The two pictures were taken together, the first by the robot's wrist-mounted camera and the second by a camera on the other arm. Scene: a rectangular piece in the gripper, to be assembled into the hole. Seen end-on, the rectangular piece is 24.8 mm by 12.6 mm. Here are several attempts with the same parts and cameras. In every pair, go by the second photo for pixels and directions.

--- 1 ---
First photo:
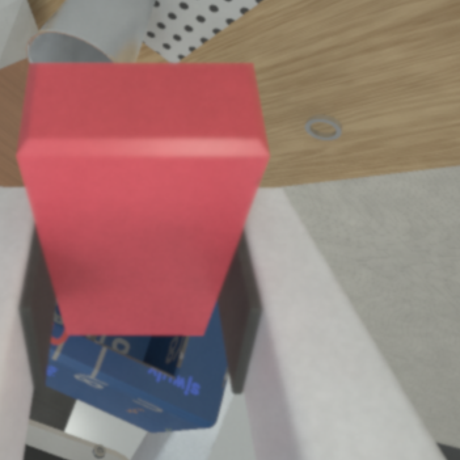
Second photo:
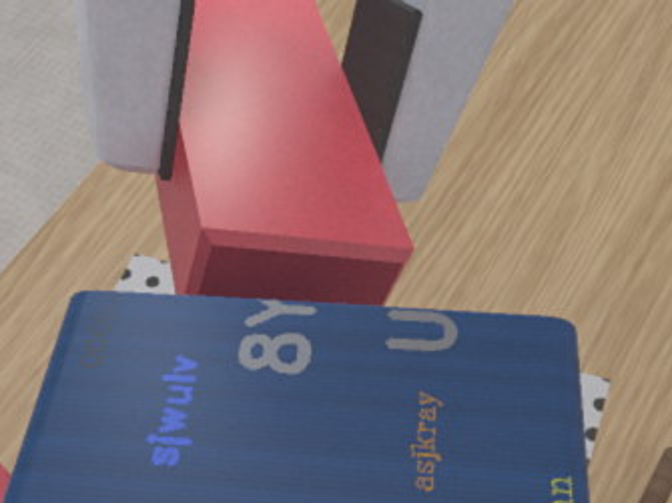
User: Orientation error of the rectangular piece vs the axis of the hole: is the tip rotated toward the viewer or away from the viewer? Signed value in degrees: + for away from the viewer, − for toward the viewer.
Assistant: -3
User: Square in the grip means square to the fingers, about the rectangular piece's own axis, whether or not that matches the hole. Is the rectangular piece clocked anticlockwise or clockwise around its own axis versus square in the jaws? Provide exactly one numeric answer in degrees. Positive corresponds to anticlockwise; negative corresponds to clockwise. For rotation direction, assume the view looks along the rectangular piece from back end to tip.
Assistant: 0
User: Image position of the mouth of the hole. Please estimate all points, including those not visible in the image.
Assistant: [299, 387]
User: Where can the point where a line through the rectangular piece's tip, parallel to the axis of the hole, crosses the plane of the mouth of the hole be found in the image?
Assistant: [285, 374]

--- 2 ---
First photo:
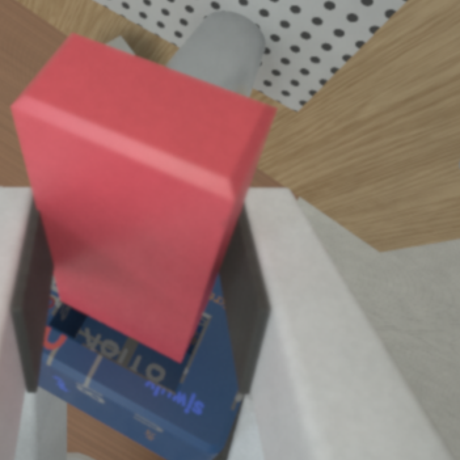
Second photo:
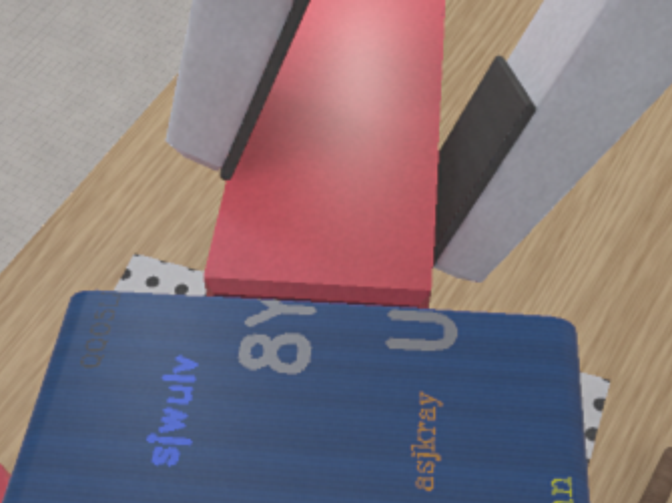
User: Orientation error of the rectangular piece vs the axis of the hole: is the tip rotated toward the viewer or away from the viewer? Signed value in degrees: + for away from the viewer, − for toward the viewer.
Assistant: 0
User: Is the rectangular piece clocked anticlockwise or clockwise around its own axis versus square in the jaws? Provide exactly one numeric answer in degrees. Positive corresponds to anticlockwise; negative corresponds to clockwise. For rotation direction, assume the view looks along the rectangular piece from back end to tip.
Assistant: -27
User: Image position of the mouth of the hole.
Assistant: [299, 387]
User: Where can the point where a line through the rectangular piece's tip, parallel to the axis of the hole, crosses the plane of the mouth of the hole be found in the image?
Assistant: [307, 392]

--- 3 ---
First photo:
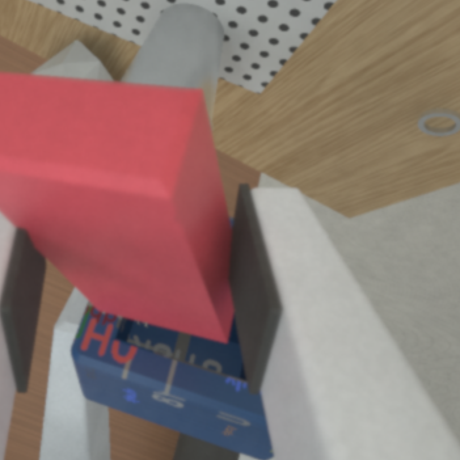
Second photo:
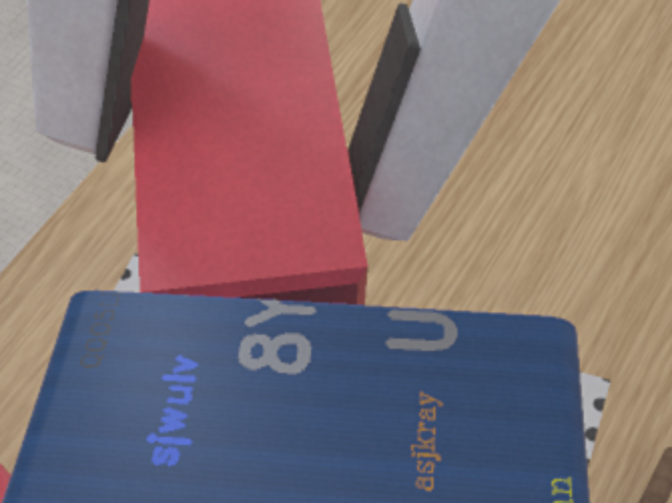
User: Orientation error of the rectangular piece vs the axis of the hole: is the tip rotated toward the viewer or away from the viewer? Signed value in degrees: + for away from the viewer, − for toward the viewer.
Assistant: 6
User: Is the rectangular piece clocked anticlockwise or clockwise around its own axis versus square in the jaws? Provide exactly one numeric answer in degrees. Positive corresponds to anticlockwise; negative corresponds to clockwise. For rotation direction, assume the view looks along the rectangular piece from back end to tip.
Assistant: -17
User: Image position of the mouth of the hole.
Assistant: [299, 387]
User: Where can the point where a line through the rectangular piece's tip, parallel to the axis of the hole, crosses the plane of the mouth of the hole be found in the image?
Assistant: [247, 384]

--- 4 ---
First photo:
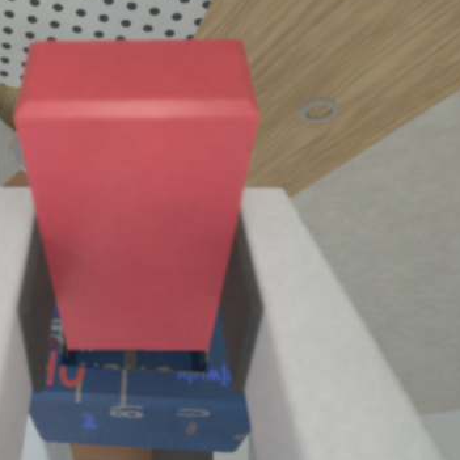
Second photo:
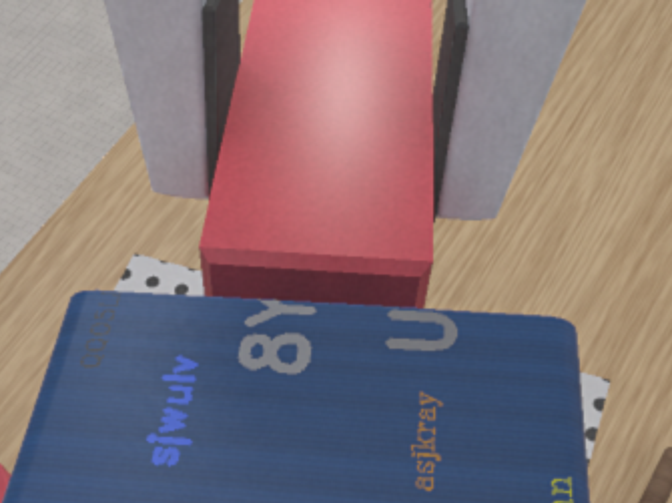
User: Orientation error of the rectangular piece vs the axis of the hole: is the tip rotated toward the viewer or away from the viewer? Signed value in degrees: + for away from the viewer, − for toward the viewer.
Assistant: -3
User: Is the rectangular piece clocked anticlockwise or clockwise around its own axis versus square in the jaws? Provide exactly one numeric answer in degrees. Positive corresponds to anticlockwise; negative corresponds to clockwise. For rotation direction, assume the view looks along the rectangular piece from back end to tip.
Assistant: 0
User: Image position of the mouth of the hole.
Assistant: [299, 387]
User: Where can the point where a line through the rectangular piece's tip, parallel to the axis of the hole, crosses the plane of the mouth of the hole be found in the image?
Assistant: [303, 373]

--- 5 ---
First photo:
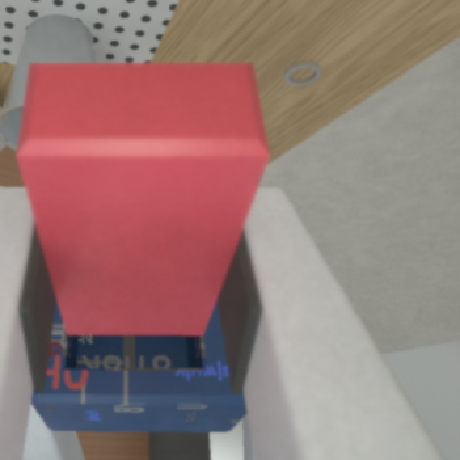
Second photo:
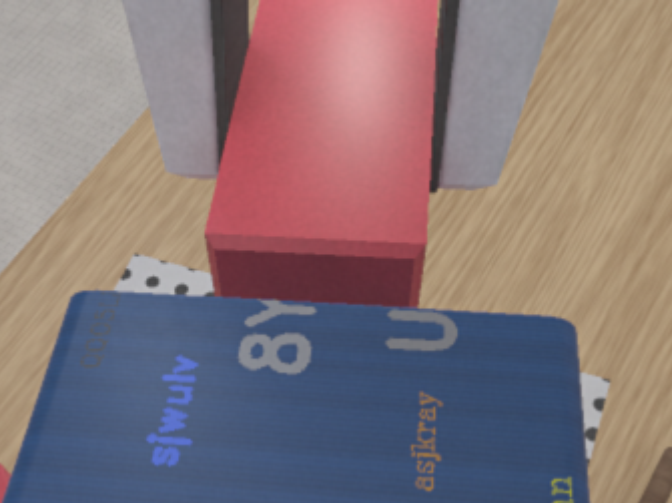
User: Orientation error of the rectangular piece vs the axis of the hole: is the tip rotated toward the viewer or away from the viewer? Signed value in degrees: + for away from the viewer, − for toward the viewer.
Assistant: 0
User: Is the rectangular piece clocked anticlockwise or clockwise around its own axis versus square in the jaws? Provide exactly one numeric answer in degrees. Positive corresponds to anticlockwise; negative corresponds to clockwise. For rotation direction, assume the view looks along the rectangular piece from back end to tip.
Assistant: 0
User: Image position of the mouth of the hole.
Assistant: [299, 387]
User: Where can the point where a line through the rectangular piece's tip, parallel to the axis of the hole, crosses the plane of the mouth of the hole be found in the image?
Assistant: [299, 387]
